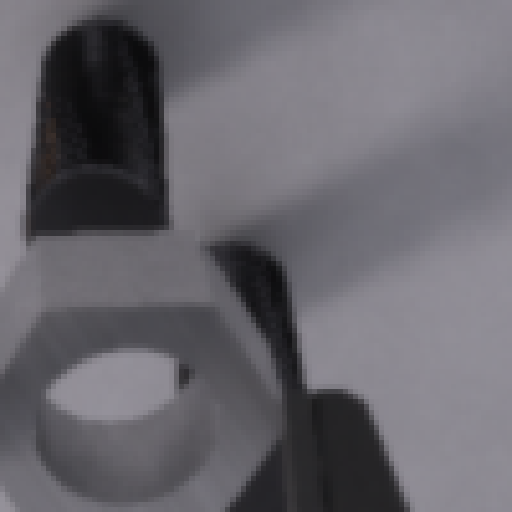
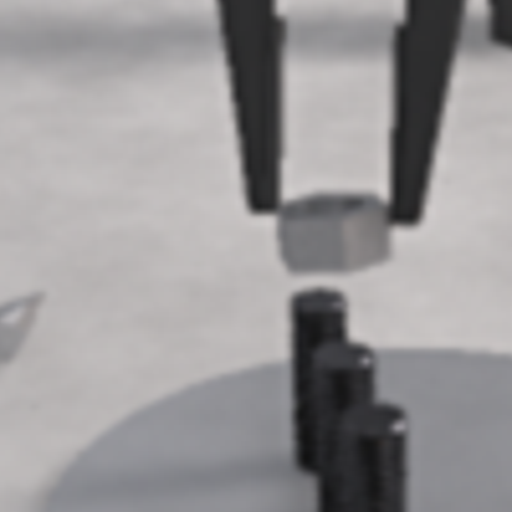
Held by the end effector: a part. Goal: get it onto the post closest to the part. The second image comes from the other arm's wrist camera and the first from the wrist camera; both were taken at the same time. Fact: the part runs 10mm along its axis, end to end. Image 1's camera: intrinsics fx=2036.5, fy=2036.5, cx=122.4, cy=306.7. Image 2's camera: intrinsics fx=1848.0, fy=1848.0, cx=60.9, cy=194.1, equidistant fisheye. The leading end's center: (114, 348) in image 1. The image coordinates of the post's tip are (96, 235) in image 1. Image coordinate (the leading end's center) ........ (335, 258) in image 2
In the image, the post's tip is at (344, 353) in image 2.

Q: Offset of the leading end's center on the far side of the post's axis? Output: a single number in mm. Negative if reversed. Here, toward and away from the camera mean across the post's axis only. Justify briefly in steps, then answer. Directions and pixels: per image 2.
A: Image 2: leading end at (335, 258), post at (344, 353)
Image 1: leading end at (114, 348), post at (96, 235)
Let g be the gap along the axis, d the offset away from image 2's camera, and s the offset to the right in image 2
s ≈ -1.3 mm
In image 2 it looks 17.3 mm out along the axis: 0.91 g + 0.42 d = 17.3
In image 1 it looks 8.0 mm out along the axis: 0.41 g + 0.85 d + 0.32 s = 8.0
Solving: g = 18.6 mm, d = 0.9 mm
Answer: +0.9
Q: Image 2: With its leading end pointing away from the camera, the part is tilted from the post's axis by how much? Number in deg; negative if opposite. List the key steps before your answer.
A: If it were straight, the part would be seen about 68° from end-on
It's seen about 74° from end-on
Its rear end leans 74 - 68 = 6° farther from the camera, so its leading end points closer to the camera
Answer: -6
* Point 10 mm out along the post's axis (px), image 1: (94, 290)
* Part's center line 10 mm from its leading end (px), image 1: (126, 427)
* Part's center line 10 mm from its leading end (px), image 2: (331, 206)
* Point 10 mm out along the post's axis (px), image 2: (343, 304)
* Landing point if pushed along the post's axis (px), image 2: (337, 351)
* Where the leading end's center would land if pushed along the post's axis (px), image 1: (115, 240)
